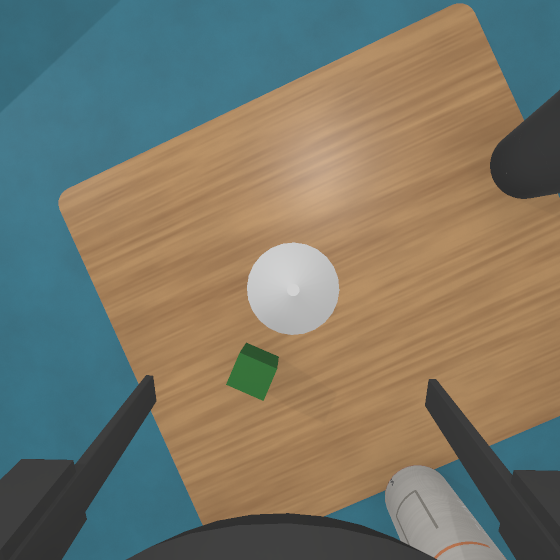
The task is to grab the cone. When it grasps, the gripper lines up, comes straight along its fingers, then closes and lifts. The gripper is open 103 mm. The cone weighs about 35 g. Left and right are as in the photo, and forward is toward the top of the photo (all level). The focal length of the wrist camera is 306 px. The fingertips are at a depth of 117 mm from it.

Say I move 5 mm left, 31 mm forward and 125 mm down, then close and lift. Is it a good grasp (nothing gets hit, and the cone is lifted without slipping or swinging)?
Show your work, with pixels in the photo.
Open fingertips: [217, 291] and [348, 292]
Their height above the table: 14 mm
Way in: clear.
The fingers overlap it by 9 mm from their tips.
They meet a corner or a slope.
That's too steep for friction to hold.
Answer: No

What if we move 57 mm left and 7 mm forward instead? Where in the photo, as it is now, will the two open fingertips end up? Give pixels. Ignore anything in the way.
[12, 368] and [274, 371]

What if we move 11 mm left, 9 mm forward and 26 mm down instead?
[156, 348] and [375, 351]

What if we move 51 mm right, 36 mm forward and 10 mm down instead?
[288, 292] and [545, 293]

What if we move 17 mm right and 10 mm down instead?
[206, 379] and [456, 382]

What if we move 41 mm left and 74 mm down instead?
[143, 344] and [305, 346]

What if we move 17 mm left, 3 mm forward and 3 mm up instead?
[107, 383] and [383, 387]

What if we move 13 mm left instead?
[121, 387] and [389, 391]
